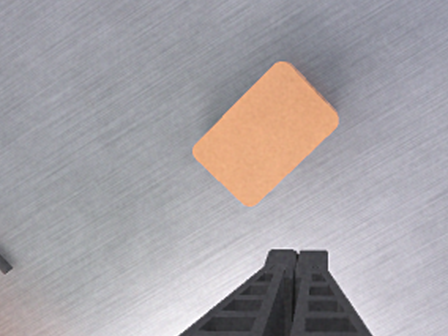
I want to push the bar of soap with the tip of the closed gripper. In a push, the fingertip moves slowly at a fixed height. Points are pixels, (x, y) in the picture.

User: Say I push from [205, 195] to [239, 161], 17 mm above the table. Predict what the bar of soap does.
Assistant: It slides along with almost no turn.
